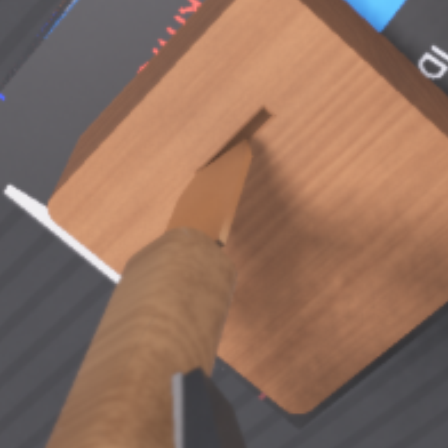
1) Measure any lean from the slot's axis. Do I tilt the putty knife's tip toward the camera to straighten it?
No.
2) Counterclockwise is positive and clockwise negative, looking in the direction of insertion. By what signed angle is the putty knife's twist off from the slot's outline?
-7°
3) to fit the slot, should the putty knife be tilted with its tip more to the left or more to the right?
left
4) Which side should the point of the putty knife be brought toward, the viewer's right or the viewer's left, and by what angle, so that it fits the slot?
The viewer's left, 5°
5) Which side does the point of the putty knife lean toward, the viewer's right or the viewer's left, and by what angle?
The viewer's right, 5°
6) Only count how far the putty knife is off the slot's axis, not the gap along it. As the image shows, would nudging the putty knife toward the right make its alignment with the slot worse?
No
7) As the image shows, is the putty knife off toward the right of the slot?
No
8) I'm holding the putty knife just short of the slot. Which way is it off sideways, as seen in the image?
Left.
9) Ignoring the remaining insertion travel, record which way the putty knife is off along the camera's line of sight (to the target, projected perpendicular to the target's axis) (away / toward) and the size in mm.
Away, 2.4 mm
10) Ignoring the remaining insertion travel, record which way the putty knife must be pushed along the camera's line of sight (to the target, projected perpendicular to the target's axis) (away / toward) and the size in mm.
Toward, 2.4 mm
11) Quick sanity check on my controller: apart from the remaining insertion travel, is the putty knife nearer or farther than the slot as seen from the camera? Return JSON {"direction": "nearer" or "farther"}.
{"direction": "farther"}
